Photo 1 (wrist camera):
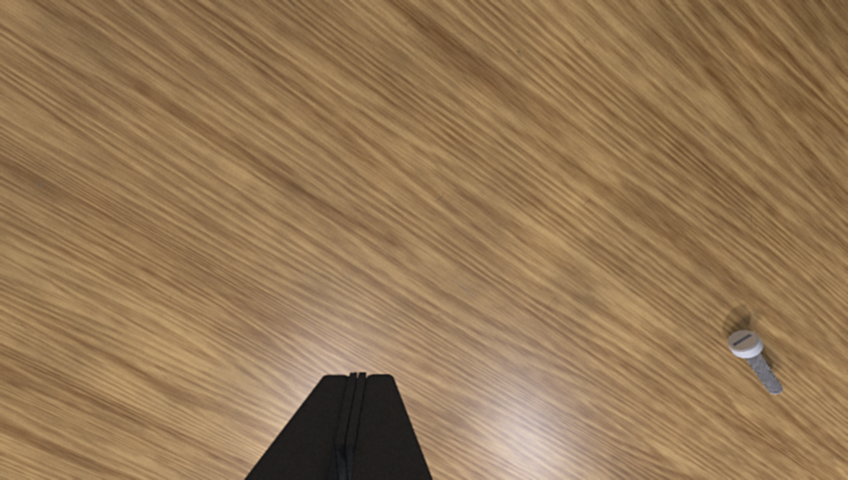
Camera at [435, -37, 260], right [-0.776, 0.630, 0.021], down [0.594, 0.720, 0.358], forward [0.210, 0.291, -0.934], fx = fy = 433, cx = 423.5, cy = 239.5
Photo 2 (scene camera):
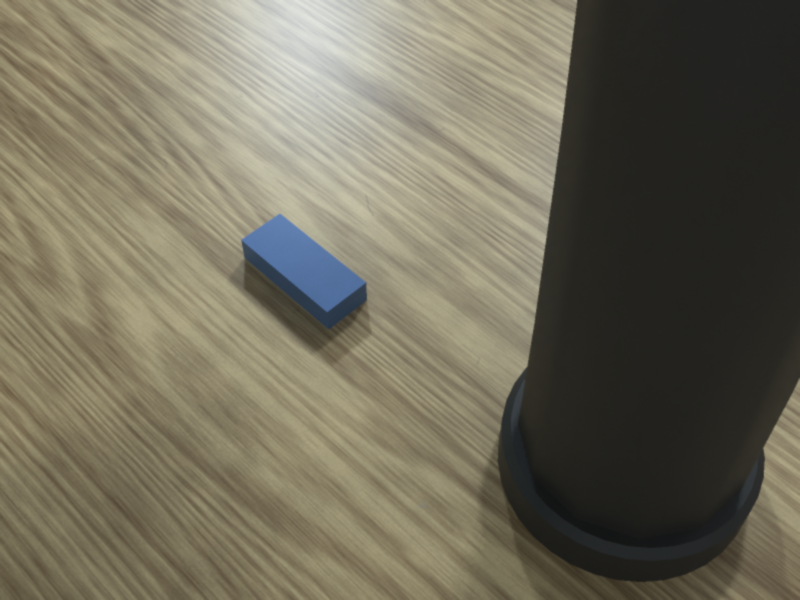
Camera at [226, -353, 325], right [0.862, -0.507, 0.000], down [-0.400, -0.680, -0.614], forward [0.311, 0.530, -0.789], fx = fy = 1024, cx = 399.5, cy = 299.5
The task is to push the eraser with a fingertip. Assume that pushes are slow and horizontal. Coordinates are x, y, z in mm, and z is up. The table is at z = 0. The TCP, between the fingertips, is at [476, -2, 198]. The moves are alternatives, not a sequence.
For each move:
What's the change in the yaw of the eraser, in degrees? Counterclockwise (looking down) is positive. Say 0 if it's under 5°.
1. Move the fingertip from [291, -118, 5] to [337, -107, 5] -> 37
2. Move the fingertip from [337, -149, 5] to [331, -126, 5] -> 0
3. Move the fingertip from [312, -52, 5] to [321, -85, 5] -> 0
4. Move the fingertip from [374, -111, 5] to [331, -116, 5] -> -26
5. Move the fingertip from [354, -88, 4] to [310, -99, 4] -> 54
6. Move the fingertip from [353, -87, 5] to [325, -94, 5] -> 27
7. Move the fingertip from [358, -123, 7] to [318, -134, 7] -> -47
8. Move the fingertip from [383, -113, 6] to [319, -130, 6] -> -47
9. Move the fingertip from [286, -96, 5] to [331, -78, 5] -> -43
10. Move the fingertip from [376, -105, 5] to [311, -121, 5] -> -60
